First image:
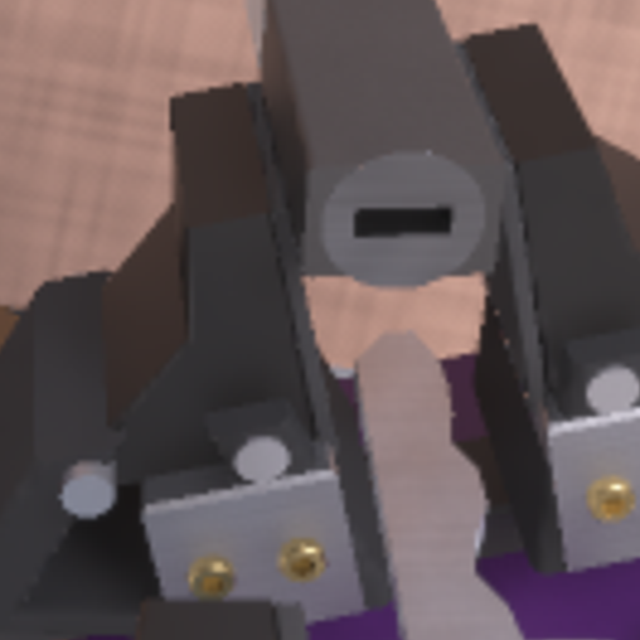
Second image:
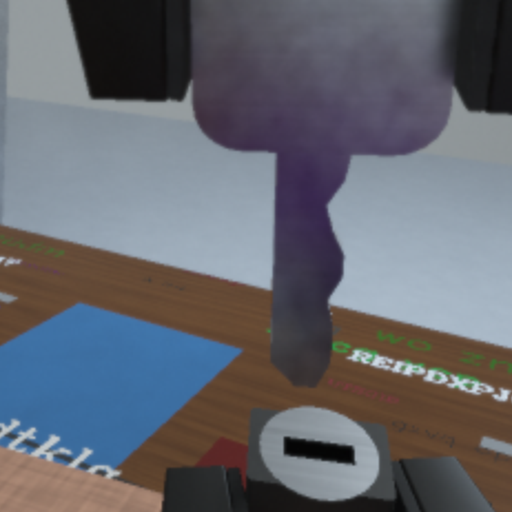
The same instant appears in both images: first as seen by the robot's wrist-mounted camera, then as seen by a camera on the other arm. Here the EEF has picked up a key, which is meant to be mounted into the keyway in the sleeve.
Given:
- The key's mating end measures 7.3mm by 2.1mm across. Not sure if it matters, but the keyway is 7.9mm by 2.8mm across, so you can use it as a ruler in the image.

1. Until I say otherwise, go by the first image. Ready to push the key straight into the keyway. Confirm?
No. Roll the key 2° clockwise, as seen from its tail end. Shift the key 3 mm to the right and 1 mm toward the viewer. Then slide it straight in.
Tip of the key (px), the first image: (398, 342)
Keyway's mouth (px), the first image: (403, 221)
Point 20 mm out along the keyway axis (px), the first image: (458, 401)
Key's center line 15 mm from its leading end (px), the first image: (433, 499)
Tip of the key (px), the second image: (304, 379)
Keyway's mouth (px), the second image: (318, 450)
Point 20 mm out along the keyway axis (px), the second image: (333, 304)
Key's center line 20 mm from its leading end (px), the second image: (311, 216)
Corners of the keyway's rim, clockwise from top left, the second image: (283, 436), (353, 446), (355, 465), (283, 455)
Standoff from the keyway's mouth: 12 mm
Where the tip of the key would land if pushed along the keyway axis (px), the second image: (296, 462)
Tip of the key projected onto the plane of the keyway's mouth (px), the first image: (370, 243)
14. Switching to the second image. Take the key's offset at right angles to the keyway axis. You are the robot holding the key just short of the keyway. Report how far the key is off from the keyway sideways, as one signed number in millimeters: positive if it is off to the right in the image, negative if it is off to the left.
-2 mm
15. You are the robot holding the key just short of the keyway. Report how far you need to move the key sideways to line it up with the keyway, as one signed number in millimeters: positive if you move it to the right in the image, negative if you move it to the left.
+2 mm
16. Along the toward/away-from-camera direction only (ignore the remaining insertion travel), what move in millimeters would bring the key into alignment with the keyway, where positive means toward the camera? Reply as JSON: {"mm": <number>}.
{"mm": -2}
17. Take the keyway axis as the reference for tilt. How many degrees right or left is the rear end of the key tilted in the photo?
2° left.
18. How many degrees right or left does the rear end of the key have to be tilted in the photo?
2° right.
